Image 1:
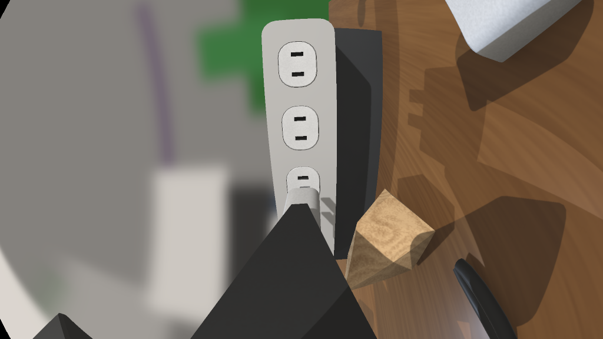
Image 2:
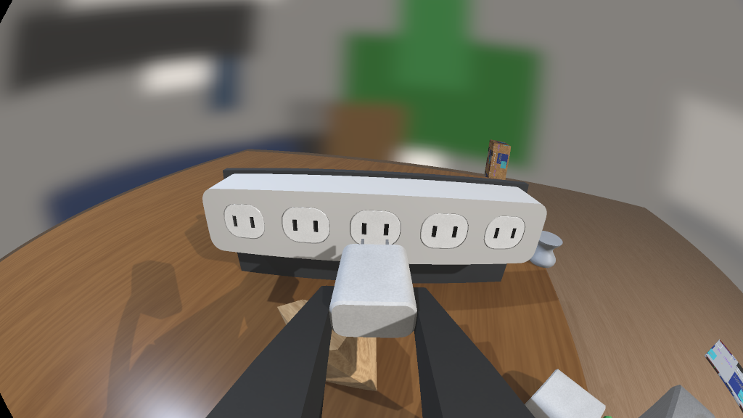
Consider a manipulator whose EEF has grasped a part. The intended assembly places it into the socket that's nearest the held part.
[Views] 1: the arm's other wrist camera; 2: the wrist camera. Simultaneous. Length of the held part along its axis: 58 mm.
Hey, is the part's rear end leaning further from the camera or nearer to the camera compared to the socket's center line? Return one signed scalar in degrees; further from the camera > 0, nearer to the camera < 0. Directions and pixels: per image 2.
-2

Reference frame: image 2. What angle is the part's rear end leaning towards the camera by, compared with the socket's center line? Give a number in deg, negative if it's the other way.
+2
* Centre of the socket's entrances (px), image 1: [303, 185]
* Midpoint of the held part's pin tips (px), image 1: [305, 195]
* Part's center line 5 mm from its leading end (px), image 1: [305, 199]
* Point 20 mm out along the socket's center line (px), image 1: [303, 200]
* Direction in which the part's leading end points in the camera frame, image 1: [0.03, -0.40, 0.92]
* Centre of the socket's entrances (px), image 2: [375, 229]
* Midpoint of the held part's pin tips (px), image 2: [374, 244]
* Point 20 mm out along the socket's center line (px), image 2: [374, 247]
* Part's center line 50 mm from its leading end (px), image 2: [373, 308]
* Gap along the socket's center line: 14 mm
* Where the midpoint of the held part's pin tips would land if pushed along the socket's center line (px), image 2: [375, 231]
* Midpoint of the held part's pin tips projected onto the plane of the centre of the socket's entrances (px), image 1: [305, 185]
